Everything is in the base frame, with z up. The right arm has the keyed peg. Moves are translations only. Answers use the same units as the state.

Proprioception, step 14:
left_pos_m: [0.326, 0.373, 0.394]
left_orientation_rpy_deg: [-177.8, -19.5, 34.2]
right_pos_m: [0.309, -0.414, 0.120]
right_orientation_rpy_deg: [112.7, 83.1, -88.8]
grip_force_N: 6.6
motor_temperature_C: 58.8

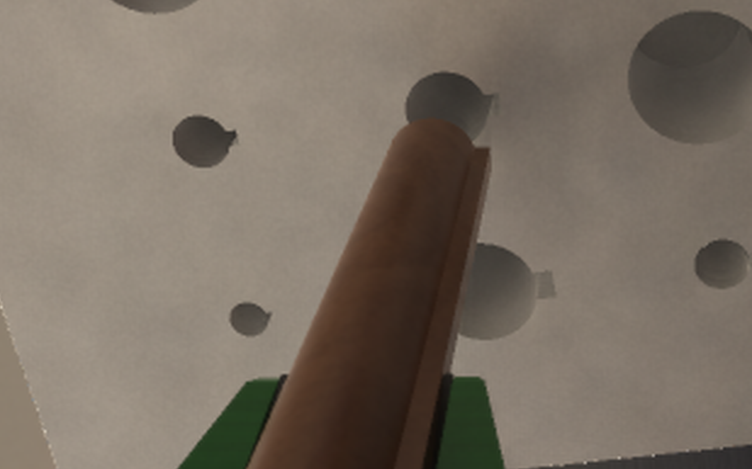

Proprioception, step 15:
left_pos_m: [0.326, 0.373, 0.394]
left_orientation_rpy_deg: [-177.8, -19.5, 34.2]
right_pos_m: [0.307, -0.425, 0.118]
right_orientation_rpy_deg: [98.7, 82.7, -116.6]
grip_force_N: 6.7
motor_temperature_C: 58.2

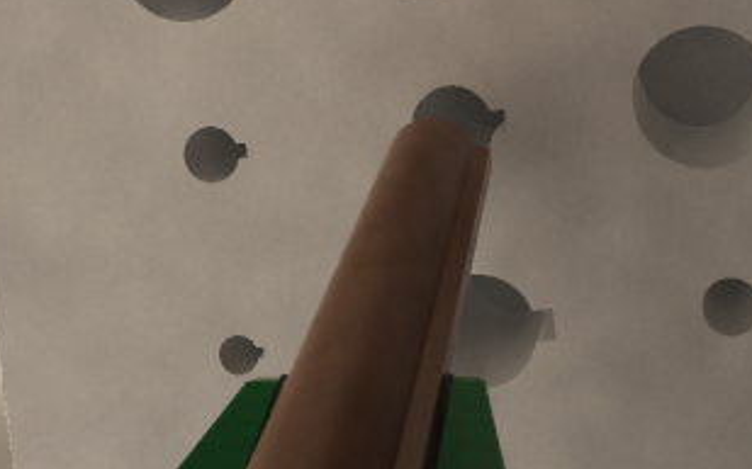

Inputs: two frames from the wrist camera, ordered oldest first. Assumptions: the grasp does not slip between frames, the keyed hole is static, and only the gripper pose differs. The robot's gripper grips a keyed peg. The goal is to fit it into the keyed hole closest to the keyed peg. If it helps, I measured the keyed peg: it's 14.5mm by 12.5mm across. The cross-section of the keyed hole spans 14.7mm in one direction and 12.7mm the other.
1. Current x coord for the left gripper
0.326
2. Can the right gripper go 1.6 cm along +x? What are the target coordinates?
[0.323, -0.425, 0.118]
